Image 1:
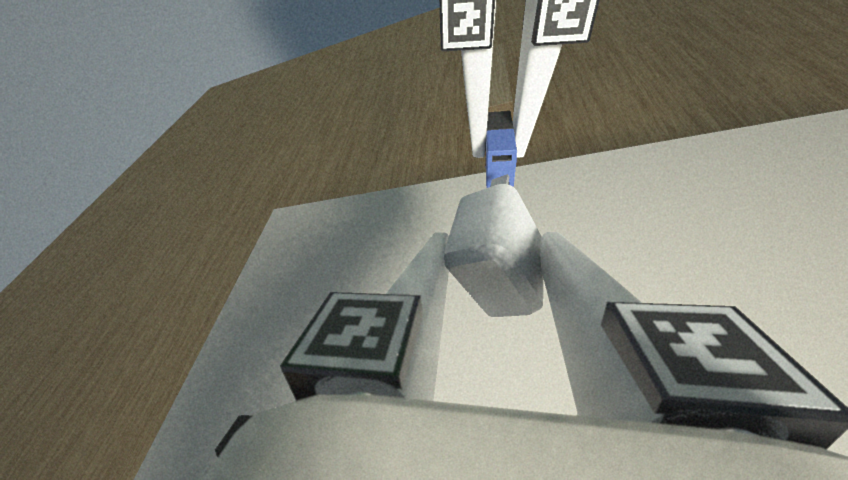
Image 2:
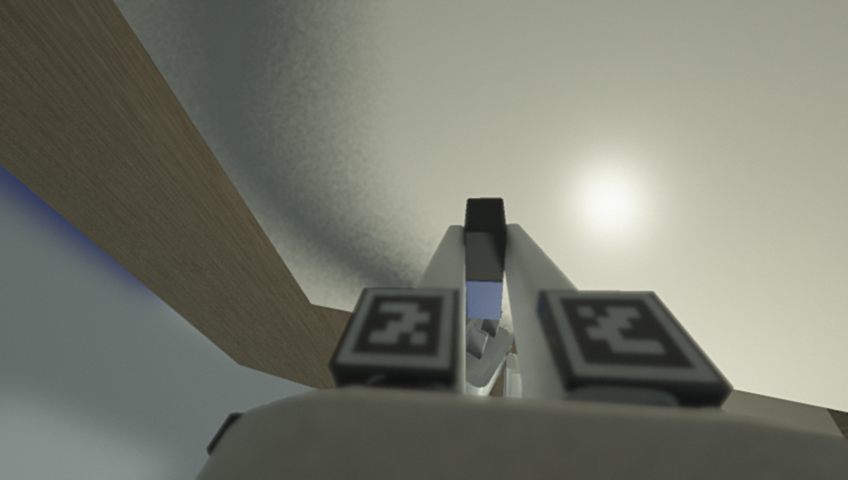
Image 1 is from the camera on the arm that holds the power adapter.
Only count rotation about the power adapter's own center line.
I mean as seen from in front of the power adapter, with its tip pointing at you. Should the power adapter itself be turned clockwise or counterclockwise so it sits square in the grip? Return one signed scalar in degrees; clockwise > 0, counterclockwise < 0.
-28
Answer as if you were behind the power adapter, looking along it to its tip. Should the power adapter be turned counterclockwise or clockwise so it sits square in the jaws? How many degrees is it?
Clockwise, 28 deg
